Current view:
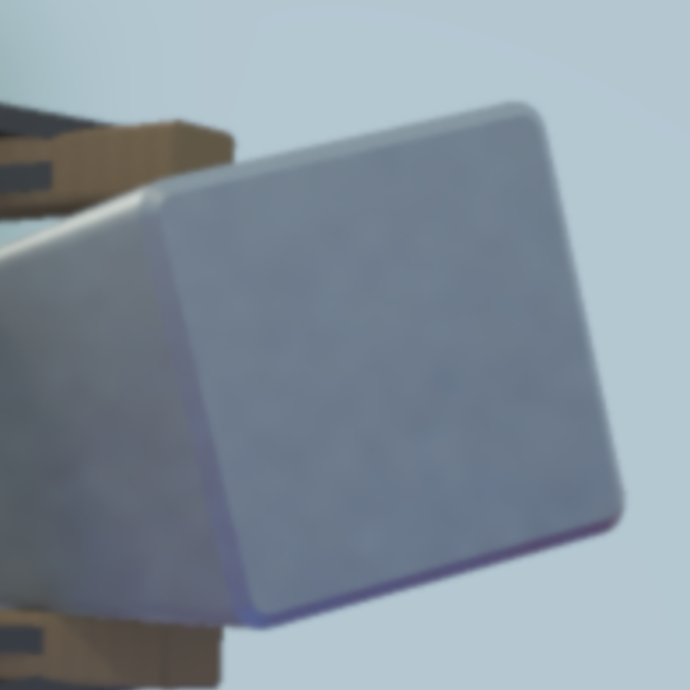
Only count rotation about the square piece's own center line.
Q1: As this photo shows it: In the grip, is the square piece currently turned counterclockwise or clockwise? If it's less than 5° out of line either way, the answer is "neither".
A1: counterclockwise

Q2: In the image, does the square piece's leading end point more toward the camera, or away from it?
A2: toward
